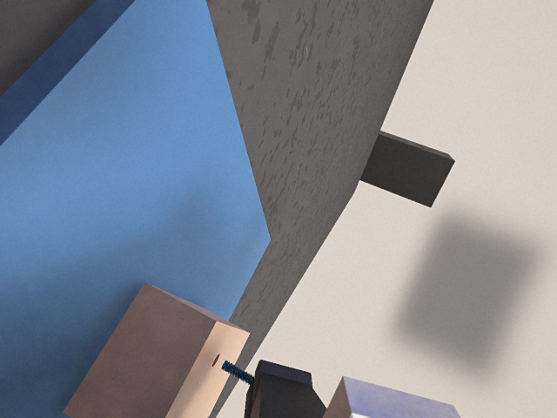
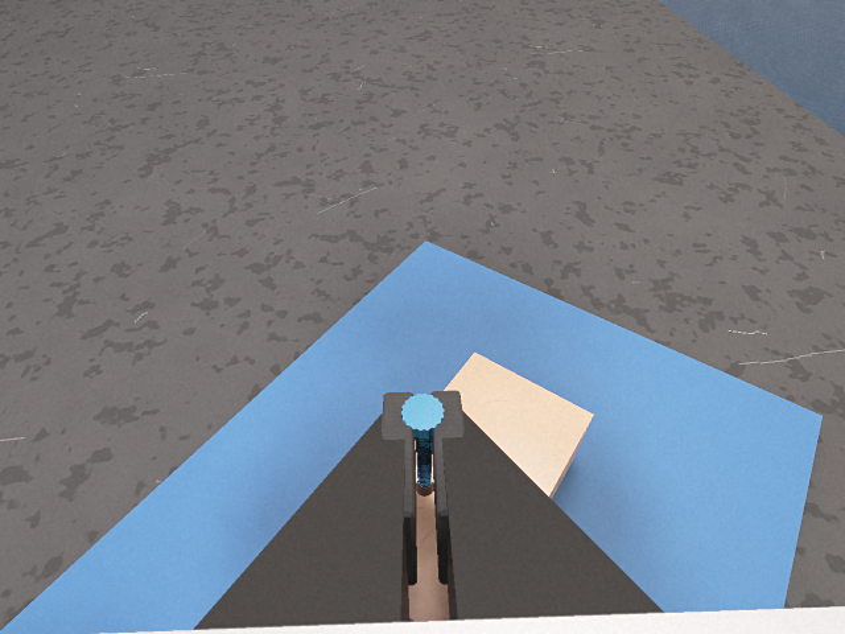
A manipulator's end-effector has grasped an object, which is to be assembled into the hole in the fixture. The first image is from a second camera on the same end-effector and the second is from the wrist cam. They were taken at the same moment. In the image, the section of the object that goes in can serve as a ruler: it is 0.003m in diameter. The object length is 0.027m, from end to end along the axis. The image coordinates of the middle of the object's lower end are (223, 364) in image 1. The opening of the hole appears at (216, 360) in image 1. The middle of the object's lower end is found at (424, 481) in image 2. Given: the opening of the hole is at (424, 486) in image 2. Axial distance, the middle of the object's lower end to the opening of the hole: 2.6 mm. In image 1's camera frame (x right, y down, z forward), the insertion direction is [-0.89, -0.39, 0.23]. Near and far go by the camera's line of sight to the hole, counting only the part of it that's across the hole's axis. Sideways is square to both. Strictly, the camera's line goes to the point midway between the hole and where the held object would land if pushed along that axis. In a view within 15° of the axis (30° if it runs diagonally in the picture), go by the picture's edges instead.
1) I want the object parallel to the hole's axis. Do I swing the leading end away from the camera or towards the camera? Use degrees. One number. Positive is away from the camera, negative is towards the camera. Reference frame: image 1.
-0.4
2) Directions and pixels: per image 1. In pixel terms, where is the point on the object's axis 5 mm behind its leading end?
(238, 373)
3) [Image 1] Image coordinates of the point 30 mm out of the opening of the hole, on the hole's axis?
(310, 414)
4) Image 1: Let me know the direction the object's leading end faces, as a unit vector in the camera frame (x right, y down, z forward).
[-0.90, -0.38, 0.23]
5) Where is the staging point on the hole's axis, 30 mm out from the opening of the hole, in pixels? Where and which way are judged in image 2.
(423, 410)
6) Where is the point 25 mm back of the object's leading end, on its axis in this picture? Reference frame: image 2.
(422, 418)
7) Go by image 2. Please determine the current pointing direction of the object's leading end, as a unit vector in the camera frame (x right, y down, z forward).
[0.02, 0.67, 0.74]
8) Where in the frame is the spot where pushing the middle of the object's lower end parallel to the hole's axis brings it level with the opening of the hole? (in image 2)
(424, 486)
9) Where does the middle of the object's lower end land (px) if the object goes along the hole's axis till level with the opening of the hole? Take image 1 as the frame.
(216, 360)
